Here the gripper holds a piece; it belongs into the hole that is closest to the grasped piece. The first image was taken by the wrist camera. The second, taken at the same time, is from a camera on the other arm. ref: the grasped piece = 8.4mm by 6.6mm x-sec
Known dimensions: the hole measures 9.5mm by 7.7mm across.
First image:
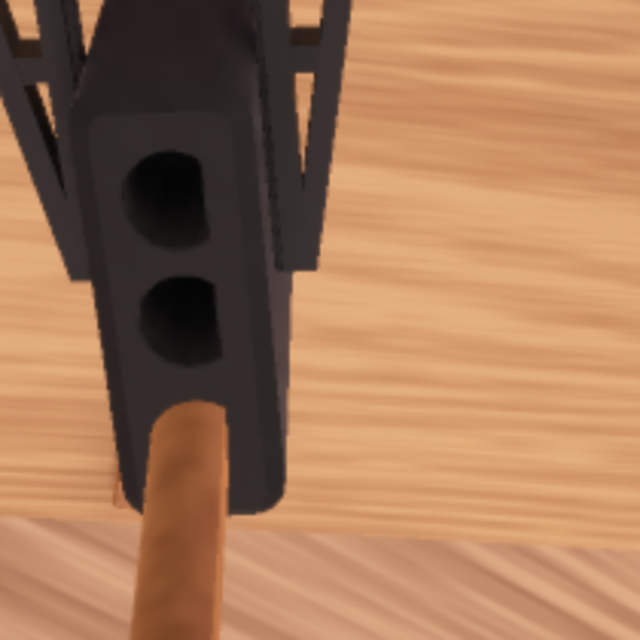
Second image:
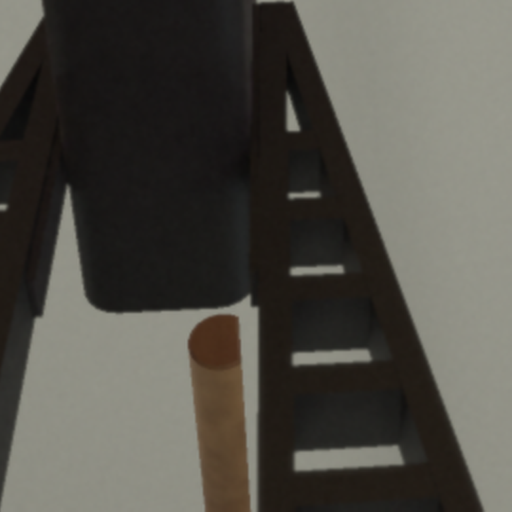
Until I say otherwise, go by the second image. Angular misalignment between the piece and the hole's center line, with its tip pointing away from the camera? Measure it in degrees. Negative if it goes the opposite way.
-5.5

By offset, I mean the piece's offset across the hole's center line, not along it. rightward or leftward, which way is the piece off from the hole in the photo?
rightward

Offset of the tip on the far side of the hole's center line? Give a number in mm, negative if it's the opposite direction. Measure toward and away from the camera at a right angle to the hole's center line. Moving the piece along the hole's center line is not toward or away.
-2

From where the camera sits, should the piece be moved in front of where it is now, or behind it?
behind

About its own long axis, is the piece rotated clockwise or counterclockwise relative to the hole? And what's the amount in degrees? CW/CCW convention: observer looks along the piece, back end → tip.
3.7 deg clockwise

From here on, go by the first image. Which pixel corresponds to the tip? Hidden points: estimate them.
(199, 439)

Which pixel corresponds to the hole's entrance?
(187, 322)

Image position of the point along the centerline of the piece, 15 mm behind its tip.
(192, 542)

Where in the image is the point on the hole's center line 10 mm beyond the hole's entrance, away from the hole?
(181, 367)

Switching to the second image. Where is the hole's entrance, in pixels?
(187, 171)

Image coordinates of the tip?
(221, 339)

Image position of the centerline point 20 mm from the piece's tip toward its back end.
(227, 428)

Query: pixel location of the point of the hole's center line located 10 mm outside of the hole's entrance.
(192, 234)

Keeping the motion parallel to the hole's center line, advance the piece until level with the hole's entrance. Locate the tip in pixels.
(210, 177)

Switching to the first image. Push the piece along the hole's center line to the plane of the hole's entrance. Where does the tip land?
(213, 308)

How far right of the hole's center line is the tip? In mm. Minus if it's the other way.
2

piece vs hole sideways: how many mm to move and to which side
2 mm, left
